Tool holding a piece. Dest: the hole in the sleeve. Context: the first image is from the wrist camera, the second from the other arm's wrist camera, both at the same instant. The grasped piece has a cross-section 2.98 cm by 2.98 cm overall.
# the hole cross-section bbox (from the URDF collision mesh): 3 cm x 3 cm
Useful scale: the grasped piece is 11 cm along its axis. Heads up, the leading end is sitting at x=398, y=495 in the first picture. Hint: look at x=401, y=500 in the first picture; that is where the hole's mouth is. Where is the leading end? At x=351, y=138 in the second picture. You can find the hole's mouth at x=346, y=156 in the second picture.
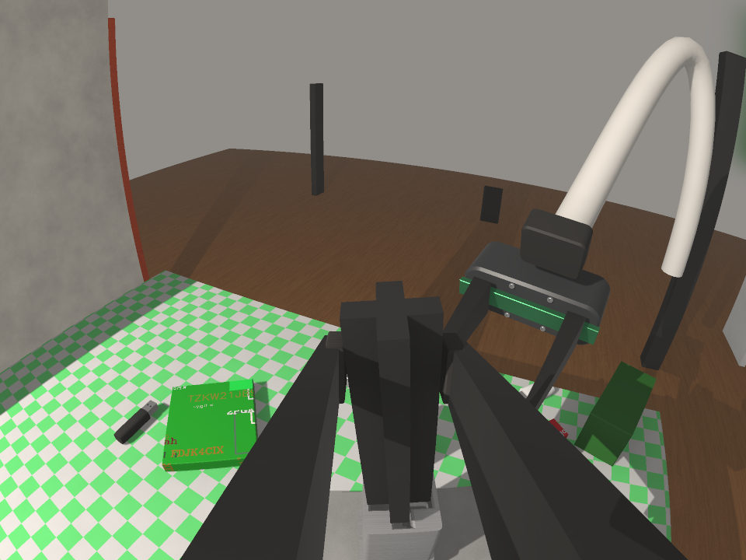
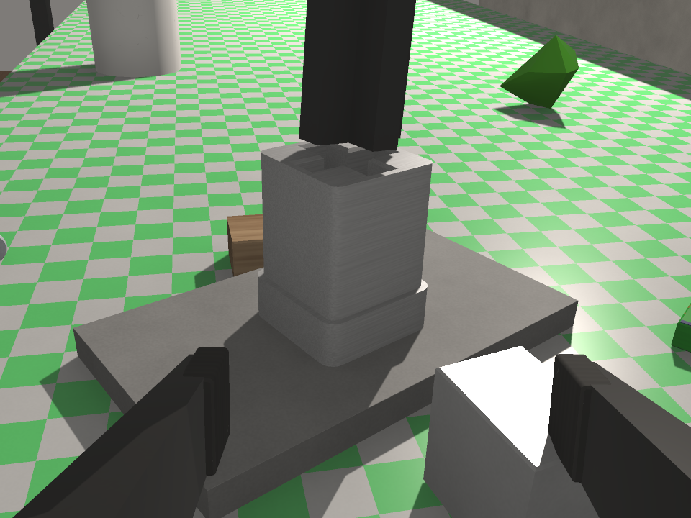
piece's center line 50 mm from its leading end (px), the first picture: x=396, y=434
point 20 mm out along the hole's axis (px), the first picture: x=404, y=479
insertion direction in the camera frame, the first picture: [-0.02, 0.88, 0.48]
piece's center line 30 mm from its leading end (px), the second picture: x=360, y=27
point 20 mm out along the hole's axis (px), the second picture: x=348, y=86
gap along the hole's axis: 0.51 cm
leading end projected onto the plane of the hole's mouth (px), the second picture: x=350, y=155
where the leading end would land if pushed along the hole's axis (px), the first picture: x=397, y=500
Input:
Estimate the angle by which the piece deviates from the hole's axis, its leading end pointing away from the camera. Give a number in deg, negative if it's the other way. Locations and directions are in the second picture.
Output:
-5
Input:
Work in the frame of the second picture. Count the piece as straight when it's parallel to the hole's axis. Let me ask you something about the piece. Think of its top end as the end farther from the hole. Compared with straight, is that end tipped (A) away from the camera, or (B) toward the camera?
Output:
A
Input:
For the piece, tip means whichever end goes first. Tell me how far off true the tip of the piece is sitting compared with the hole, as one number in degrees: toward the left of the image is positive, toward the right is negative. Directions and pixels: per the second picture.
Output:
3°
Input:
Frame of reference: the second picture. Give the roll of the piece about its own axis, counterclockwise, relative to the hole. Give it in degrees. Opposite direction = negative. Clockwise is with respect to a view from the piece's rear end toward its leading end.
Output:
-2
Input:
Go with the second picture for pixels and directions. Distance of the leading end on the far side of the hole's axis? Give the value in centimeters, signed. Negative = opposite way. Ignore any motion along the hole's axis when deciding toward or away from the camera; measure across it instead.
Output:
0.10
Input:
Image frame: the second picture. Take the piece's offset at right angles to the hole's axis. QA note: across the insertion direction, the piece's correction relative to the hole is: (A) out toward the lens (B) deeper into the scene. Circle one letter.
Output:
A
